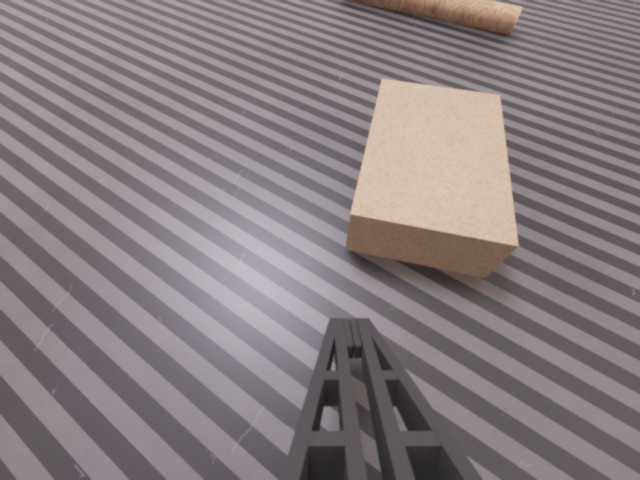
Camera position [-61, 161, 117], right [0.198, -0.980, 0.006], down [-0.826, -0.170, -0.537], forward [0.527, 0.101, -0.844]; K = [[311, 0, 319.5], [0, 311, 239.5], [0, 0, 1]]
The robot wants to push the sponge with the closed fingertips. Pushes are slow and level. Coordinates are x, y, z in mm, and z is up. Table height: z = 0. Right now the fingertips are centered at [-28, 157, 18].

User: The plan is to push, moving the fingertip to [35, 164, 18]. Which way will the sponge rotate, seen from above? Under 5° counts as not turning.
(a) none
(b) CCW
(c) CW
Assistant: c

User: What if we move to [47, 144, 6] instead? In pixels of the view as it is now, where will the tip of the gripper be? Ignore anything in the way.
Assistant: [397, 184]
